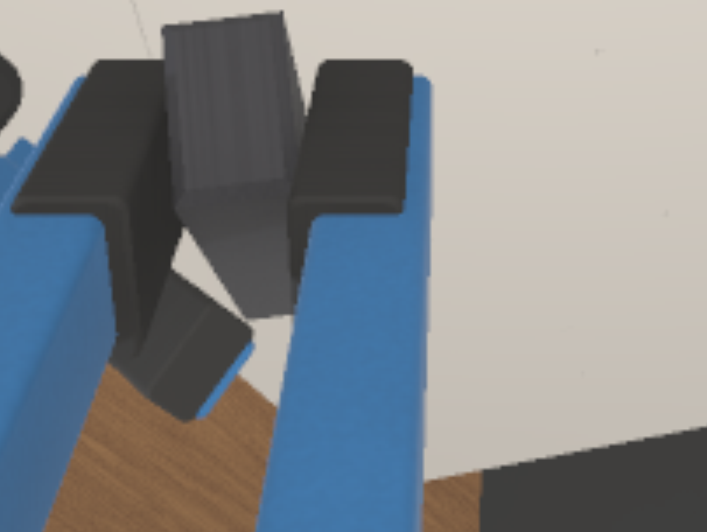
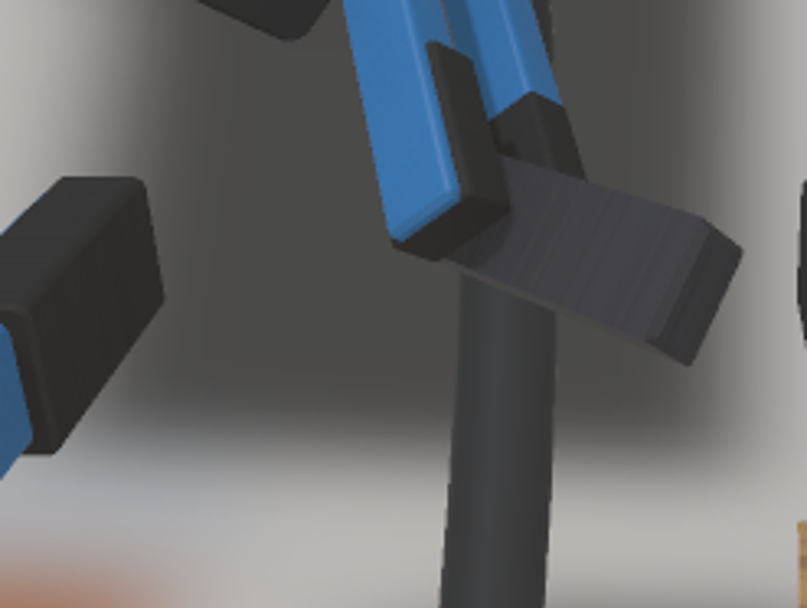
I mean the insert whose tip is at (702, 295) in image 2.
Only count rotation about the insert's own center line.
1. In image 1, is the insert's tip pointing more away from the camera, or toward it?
Away
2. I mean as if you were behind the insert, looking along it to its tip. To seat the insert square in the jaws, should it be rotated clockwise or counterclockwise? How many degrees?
Clockwise, 8.1°
